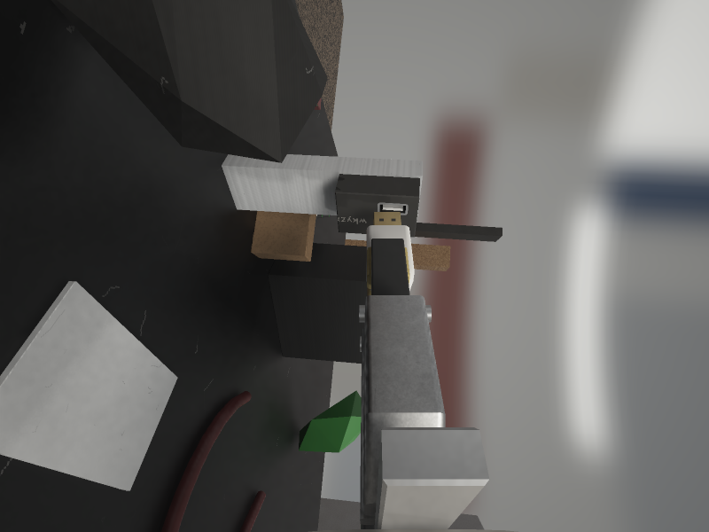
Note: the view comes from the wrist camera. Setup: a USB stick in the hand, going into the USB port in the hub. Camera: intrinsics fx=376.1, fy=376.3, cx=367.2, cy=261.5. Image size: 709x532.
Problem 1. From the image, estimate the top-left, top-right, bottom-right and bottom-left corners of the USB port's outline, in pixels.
[379, 204], [406, 205], [405, 213], [379, 211]

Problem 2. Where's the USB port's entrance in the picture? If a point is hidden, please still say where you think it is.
[392, 208]

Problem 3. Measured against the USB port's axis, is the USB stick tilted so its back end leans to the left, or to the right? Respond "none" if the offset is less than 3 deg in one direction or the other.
Right

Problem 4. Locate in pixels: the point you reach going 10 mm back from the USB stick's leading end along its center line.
[387, 230]

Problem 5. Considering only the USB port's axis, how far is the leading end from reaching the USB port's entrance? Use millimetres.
8 mm

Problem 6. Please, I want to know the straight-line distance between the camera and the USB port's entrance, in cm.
18.0 cm

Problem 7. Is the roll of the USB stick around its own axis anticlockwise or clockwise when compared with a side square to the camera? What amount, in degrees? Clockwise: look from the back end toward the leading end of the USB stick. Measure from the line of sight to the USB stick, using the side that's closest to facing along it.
Clockwise, 4.6 deg

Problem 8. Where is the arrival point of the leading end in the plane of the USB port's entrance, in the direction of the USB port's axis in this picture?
[387, 204]

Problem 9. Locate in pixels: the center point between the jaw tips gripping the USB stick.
[385, 270]

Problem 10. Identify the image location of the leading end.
[386, 215]

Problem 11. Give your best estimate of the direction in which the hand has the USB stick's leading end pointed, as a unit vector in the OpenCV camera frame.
[0.00, -0.72, 0.69]

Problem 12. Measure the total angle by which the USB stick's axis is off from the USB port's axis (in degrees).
6.2 deg
